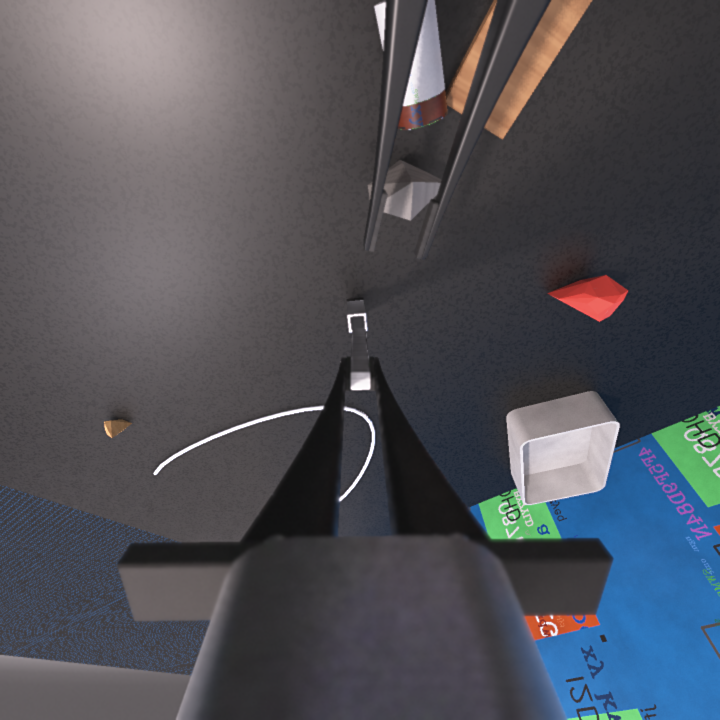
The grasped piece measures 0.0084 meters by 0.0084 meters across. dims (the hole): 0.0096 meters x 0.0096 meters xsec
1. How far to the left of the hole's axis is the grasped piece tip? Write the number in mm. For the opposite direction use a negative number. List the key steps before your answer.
Tip at (358, 334), hole at (357, 322)
Gap along the axis ≈ 20.1 mm
Pushed straight in, it lands at (357, 325)
Its miss has a component of 0.0 px to the right
Scale that way ≈ 1.53 px/mm
Offset = 0.0 / 1.53 = 0.0 mm
So: 0.0
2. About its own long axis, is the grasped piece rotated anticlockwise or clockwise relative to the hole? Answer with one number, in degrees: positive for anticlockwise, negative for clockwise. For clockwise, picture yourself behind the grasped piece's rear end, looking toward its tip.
-5
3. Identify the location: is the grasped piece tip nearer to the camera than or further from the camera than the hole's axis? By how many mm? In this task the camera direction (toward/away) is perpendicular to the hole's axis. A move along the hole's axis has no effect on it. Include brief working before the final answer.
Tip at (358, 334), hole at (357, 322)
Gap along the axis ≈ 20.1 mm
Pushed straight in, it lands at (357, 325)
Its miss has a component of 2.8 px further from the camera
Scale that way ≈ 1.48 px/mm
Offset = 2.8 / 1.48 = 1.9 mm
So: 1.9 mm further
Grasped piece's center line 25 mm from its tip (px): (359, 348)
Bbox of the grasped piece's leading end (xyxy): [351, 328, 365, 341]
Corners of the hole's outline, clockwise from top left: (349, 316), (364, 315), (365, 329), (350, 330)
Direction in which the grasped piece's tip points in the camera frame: [-0.01, -0.36, 0.93]
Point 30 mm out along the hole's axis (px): (359, 336)
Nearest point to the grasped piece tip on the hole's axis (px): (358, 331)
